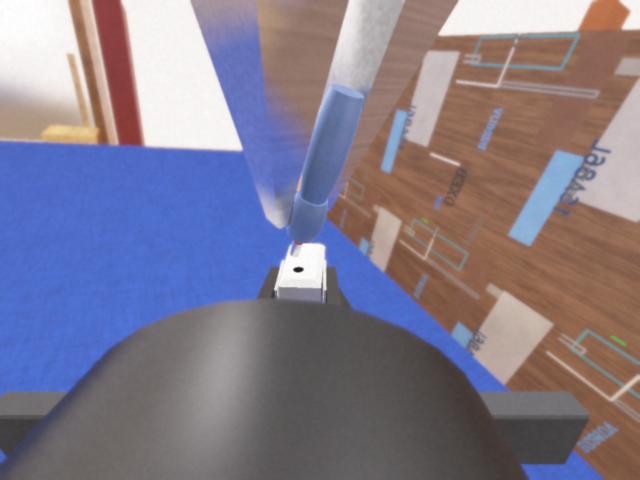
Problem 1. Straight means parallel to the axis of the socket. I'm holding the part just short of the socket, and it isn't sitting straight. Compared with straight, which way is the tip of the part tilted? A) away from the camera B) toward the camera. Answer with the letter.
A
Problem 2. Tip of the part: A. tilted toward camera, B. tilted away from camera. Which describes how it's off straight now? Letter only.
B
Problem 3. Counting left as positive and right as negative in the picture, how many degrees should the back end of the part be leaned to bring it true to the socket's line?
15°
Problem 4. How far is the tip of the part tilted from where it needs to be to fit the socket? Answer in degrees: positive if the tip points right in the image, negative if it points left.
-15°
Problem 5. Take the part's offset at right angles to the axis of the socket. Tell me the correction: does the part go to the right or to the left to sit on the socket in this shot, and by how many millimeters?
To the right, 1 millimeter
